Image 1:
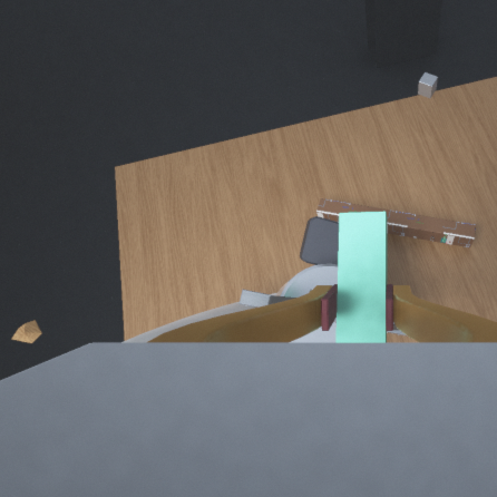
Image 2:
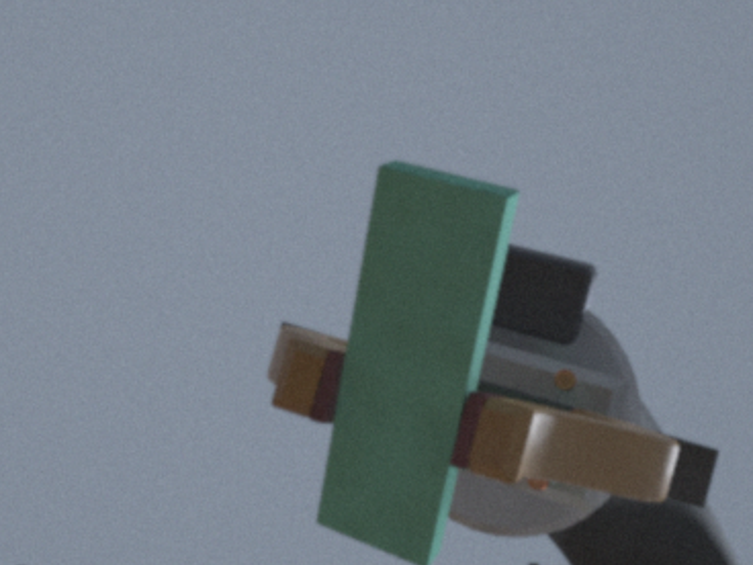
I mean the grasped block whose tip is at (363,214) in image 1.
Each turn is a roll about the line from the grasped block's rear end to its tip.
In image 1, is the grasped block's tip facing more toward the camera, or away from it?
away

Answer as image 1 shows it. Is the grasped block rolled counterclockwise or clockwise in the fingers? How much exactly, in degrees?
5° counterclockwise
